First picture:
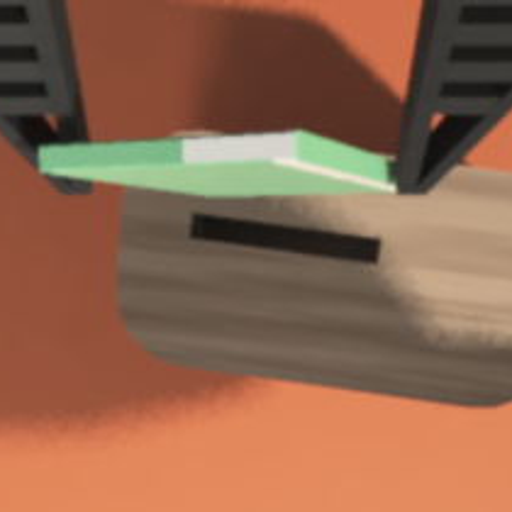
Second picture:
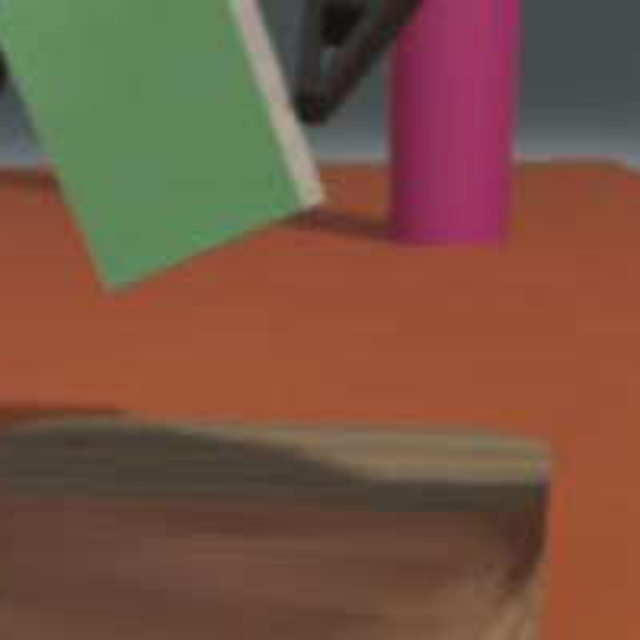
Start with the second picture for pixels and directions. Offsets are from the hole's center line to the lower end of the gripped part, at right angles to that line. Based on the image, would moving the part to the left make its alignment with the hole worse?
No
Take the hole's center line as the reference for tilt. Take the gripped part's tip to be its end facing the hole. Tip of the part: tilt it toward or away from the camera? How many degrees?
Away, 5°
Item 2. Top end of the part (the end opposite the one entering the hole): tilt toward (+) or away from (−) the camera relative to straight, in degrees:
-5°
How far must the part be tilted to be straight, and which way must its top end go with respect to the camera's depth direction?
5 degrees, top end toward the camera
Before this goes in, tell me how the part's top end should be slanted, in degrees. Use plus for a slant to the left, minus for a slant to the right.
-20°
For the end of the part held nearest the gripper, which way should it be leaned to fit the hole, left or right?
right
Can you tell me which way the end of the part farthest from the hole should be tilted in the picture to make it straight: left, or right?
Right
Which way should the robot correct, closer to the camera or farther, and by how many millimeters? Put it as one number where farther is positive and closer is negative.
-5 mm
